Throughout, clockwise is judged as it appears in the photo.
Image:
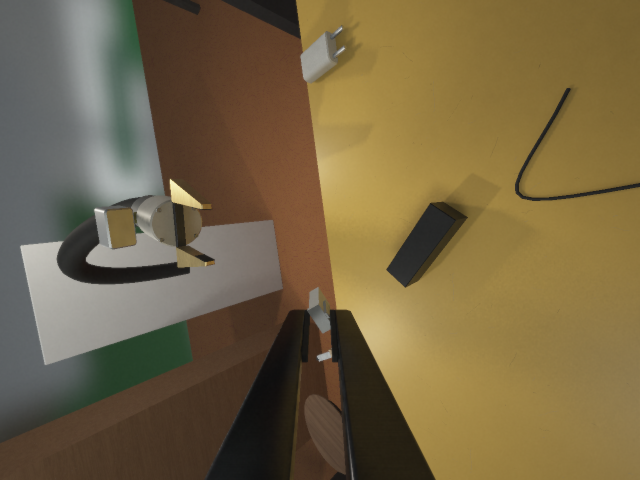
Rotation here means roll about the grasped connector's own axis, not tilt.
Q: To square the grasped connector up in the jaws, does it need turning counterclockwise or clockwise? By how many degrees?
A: 31 degrees clockwise

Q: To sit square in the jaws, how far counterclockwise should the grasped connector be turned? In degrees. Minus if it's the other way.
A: -31
